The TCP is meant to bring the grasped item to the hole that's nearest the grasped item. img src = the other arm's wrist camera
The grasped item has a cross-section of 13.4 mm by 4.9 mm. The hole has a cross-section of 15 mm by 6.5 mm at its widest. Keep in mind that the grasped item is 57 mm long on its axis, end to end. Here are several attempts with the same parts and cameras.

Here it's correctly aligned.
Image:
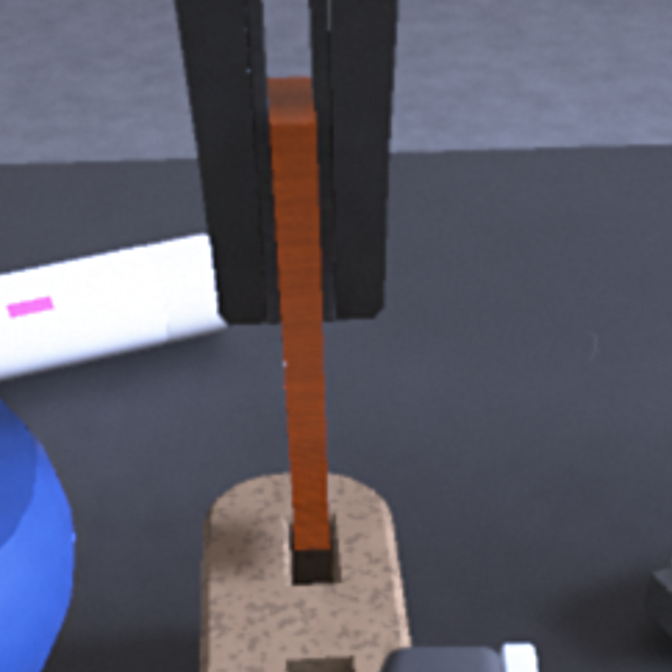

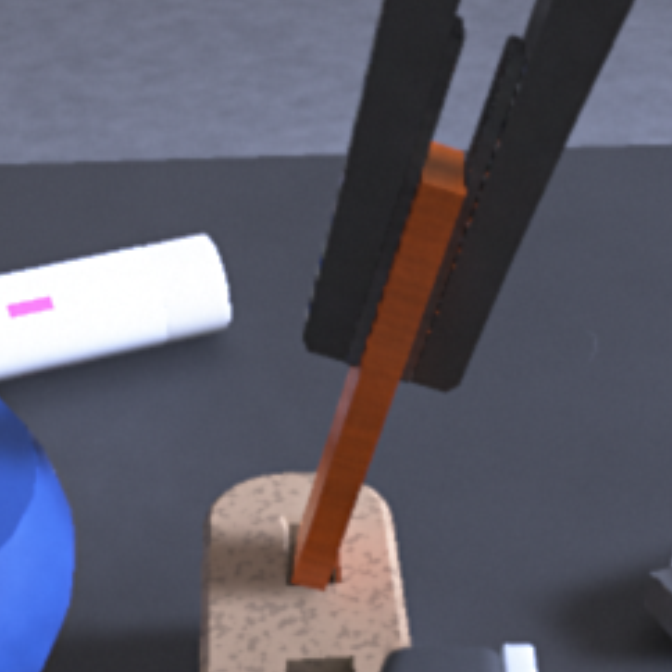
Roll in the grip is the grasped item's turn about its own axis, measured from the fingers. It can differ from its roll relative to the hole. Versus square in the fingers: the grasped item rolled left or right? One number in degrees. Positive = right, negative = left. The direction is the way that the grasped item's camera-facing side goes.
0

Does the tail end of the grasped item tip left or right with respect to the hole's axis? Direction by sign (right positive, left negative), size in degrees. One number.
17
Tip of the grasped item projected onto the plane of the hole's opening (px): (311, 565)

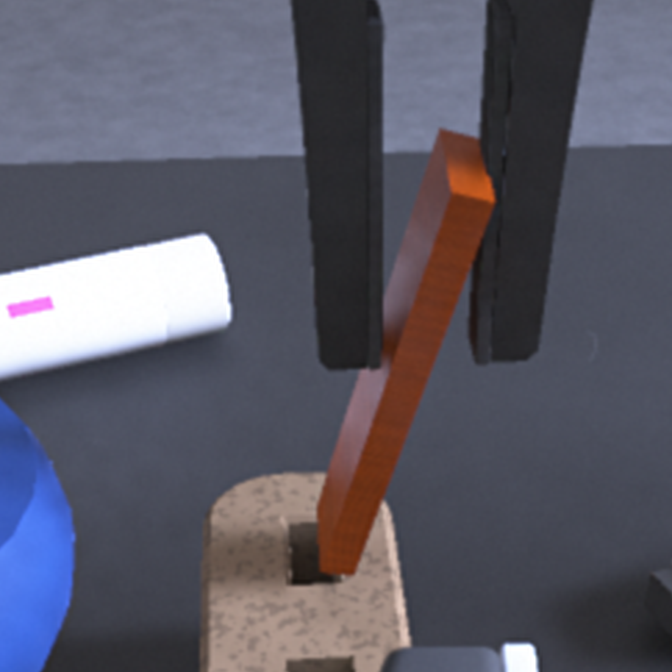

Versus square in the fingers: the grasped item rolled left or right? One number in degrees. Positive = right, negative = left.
-1

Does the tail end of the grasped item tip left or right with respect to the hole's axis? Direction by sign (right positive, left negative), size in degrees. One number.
16
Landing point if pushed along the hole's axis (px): (335, 559)

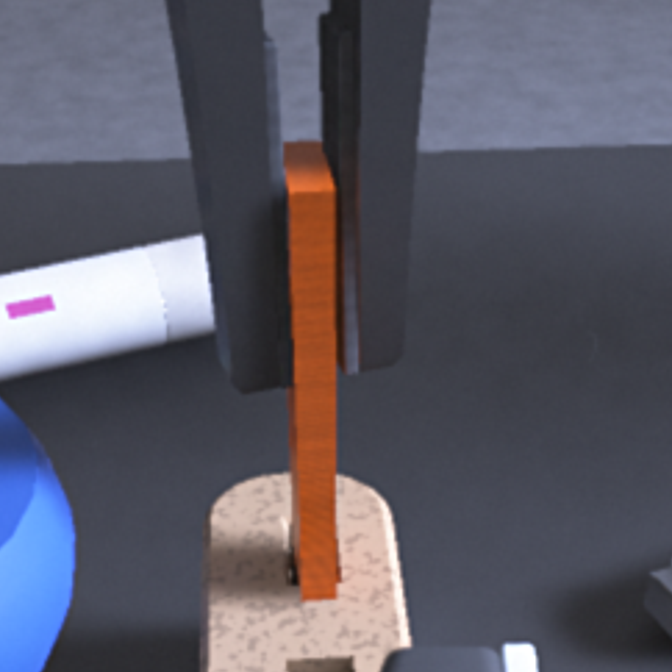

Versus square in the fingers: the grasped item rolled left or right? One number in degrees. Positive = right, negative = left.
-11

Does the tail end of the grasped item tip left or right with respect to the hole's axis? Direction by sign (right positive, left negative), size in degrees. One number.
1
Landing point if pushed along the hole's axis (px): (314, 571)
